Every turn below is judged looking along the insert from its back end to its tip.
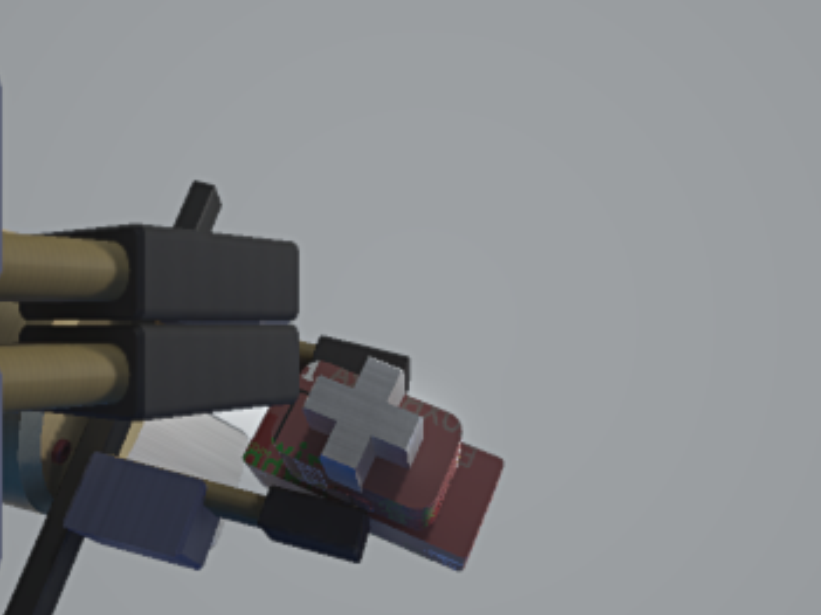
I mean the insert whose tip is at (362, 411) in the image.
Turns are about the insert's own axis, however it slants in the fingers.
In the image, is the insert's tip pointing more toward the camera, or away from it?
toward

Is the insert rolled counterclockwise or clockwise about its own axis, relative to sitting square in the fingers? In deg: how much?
8.9° counterclockwise

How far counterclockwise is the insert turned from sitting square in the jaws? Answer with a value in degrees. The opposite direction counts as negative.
8.9
